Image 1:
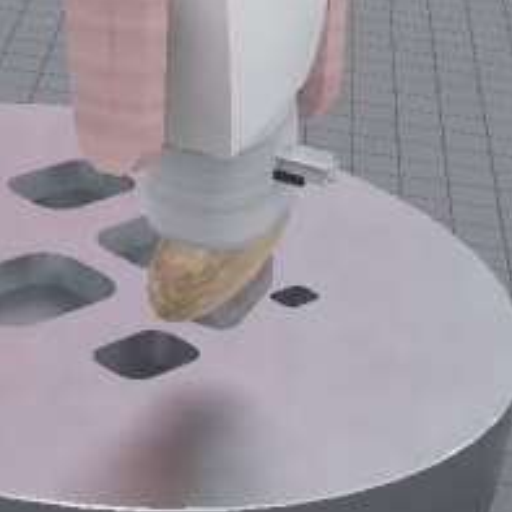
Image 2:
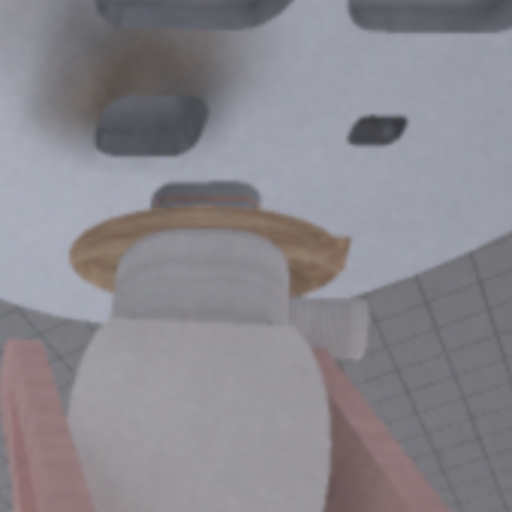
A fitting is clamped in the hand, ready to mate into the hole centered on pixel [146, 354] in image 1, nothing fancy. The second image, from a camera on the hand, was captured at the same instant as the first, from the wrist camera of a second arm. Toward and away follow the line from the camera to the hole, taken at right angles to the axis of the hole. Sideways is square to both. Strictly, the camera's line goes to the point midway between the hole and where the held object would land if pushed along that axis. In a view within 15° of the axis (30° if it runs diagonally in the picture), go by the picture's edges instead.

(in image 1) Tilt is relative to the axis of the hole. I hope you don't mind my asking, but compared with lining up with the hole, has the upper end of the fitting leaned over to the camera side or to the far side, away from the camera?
Camera side

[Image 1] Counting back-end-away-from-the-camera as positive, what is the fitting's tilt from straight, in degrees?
-12.1 degrees

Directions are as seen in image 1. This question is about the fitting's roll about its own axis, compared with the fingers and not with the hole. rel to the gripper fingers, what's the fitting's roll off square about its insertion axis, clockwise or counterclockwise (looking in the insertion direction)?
counterclockwise

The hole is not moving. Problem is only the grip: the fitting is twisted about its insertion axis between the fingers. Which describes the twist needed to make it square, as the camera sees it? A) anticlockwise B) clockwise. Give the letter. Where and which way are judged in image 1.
B

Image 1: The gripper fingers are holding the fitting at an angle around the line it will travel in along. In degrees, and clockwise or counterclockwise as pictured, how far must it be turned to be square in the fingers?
13.2 degrees, clockwise

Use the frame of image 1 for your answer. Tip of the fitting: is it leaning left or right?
Right.

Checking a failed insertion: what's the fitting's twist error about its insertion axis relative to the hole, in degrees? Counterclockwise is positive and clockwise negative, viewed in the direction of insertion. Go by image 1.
13.1°

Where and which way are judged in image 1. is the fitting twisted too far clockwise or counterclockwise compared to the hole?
counterclockwise

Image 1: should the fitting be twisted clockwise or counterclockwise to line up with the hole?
clockwise

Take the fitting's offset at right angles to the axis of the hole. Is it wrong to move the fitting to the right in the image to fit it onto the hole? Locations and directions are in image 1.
Yes

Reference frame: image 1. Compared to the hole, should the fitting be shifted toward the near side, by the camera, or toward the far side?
Toward the near side, 1.9 mm.

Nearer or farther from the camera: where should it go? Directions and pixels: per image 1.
nearer

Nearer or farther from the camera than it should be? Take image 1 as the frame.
farther
